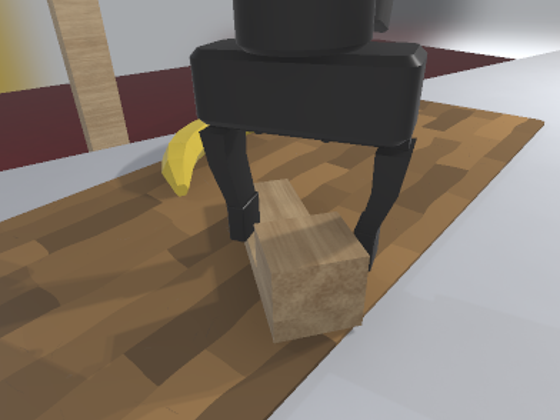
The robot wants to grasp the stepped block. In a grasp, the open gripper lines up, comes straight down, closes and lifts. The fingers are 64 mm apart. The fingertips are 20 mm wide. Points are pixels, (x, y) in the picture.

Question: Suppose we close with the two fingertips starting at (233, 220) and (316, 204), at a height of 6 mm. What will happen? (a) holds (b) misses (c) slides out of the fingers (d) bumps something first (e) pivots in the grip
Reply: a
